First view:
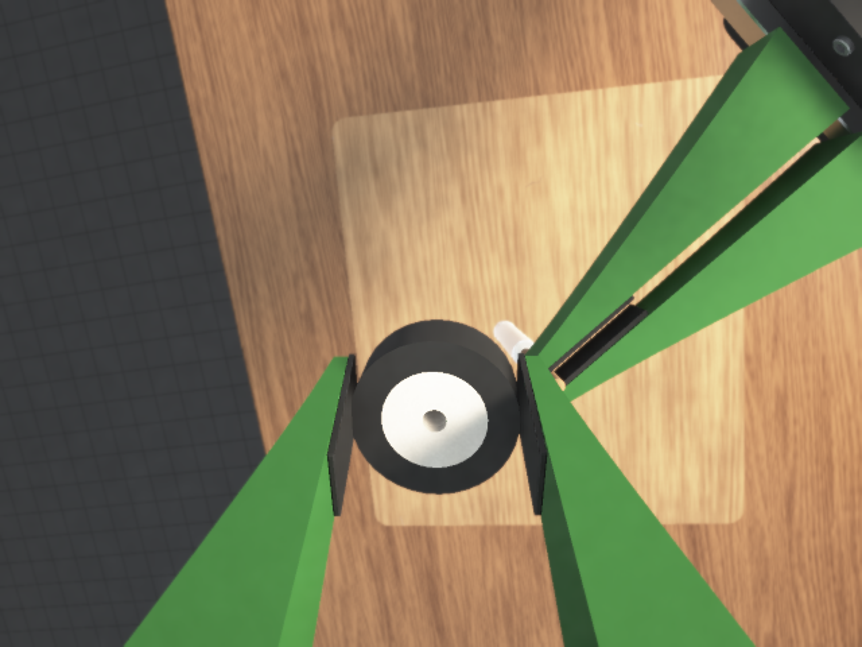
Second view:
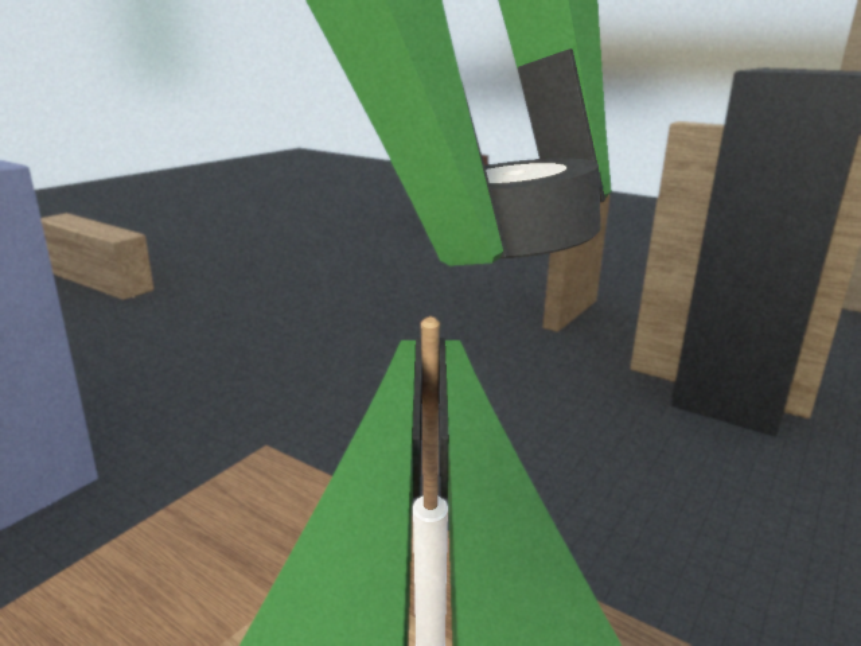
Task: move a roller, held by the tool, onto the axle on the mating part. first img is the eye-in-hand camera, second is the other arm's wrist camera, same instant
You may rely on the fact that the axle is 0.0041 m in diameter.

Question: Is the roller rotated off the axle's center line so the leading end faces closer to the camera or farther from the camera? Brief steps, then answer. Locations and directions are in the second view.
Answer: Leading end at [519, 236]
10 mm back along its center line: [516, 195]
If it were straight, that would be at [522, 197]
The difference has a component of 3.3 px farther from the camera
At about 1.66 px/mm, that's 3.3 / 1.66 = 2.0 mm
Its tail end leans asin(2.0 / 10) = 12° that way, so its leading end points closer to the camera
Final answer: closer

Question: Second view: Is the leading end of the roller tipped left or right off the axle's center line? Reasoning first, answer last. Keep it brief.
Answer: Leading end at [519, 236]
10 mm back along its center line: [516, 195]
If it were straight, that would be at [522, 197]
The difference has a component of 6.1 px left
At about 4.26 px/mm, that's 6.1 / 4.26 = 1.4 mm
Its tail end leans asin(1.4 / 10) = 8° that way, so its leading end points right
Final answer: right

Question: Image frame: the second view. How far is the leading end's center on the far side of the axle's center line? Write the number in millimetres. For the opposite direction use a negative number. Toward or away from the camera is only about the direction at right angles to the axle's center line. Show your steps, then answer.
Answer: The second view: leading end at [519, 236], axle at [430, 320]
The first view: leading end at [438, 391], axle at [558, 386]
Let g be the gap along the axis, d the offset away from the second view's camera, and s the offset to the right in the second view
s ≈ 19.8 mm
In the second view it looks 20.3 mm out along the axis: 0.84 g + 0.55 d - 0.04 s = 20.3
In the first view it looks -21.9 mm across the axis (right is positive): -0.99 d + 0.1 s = -21.9
Solving: g = 9.3 mm, d = 24.1 mm
Final answer: 24.1
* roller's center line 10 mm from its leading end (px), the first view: [436, 410]
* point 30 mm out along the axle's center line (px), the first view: [583, 413]
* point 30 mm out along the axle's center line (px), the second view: [430, 193]
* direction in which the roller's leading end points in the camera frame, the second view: [0.13, 0.93, 0.36]
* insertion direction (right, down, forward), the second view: [0.00, 0.83, 0.55]
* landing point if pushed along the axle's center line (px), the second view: [516, 271]
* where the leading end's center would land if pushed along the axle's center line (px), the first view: [438, 384]

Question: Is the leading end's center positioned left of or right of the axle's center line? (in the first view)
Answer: left

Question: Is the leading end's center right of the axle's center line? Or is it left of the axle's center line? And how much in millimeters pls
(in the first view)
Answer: 31.1 mm left

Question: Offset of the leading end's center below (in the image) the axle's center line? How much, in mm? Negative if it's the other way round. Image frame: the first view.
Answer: -0.6
